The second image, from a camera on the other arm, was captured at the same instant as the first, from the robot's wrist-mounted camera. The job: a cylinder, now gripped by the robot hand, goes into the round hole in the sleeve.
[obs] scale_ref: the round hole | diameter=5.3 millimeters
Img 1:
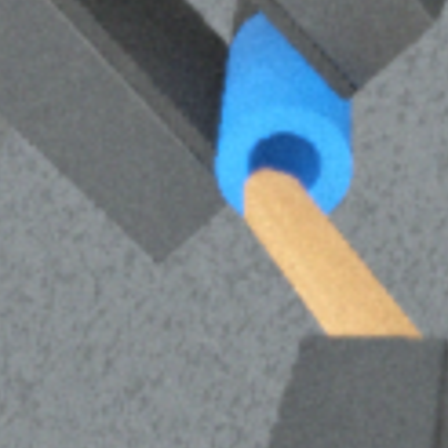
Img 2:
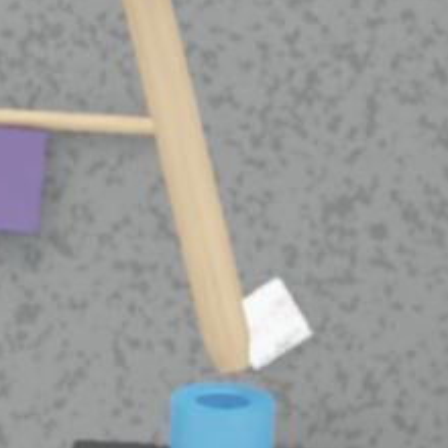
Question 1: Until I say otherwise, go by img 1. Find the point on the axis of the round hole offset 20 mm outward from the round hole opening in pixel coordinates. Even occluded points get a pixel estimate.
[276, 314]

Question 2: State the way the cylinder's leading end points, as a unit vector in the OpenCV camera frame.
[-0.41, -0.21, 0.89]

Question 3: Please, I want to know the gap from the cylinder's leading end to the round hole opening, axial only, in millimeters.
3.2

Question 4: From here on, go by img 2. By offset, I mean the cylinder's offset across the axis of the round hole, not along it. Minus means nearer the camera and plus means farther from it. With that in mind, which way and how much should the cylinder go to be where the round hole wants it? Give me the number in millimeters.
+1.0 mm

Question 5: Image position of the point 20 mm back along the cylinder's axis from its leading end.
[185, 160]

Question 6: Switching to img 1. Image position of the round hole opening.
[284, 167]

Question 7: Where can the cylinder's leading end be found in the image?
[262, 188]

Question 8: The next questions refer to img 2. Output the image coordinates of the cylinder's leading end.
[235, 369]

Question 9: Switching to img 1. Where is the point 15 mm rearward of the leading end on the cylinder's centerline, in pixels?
[332, 279]

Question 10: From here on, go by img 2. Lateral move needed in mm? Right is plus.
-1.0 mm

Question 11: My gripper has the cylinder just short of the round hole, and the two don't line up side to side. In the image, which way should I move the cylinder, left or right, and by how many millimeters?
Left, 1.0 mm

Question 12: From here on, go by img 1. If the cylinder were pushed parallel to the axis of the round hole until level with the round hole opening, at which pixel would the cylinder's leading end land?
[264, 167]

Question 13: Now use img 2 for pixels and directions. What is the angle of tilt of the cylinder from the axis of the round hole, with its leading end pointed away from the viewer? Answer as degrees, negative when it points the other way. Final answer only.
-11

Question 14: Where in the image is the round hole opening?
[223, 399]

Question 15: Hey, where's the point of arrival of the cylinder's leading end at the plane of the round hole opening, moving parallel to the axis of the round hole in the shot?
[233, 403]

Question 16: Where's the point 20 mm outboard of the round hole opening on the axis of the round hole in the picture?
[232, 188]

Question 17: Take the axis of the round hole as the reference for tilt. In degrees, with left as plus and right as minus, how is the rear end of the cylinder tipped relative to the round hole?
+16°

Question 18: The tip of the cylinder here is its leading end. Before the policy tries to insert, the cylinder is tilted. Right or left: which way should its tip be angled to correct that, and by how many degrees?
Left, 16 degrees
